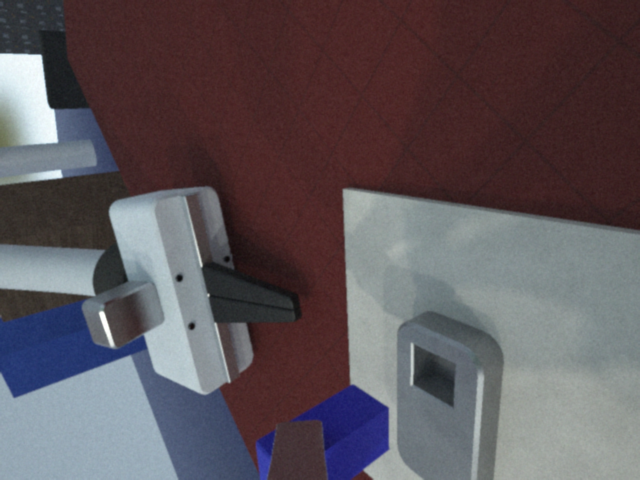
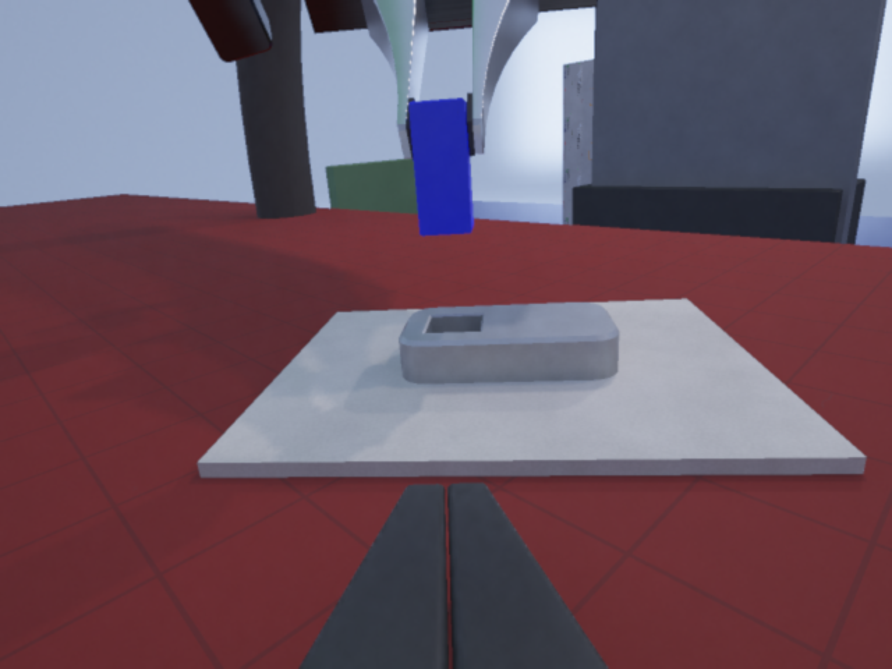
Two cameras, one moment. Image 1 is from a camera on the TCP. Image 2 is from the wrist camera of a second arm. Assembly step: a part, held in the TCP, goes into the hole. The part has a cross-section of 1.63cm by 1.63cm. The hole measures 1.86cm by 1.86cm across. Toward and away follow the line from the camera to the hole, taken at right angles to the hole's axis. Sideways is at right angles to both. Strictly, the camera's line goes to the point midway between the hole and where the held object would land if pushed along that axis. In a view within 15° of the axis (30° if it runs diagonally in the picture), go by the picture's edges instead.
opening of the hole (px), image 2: (454, 322)
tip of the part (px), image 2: (448, 230)

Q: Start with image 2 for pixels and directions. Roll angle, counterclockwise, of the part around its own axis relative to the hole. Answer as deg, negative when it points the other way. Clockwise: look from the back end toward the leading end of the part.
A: 0.3

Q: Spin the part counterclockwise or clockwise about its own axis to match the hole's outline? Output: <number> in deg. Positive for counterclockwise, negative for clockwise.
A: -0.3
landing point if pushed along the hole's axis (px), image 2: (454, 323)
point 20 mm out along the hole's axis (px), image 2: (450, 266)
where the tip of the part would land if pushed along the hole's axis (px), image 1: (431, 375)
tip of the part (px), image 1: (371, 414)
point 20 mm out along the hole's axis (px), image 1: (396, 399)
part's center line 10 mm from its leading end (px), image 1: (350, 429)

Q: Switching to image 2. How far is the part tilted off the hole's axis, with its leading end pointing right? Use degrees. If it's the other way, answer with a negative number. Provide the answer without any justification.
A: 0.0

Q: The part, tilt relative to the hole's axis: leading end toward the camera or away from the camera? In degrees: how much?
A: 0.0°
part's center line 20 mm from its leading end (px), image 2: (443, 167)
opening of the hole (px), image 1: (431, 375)
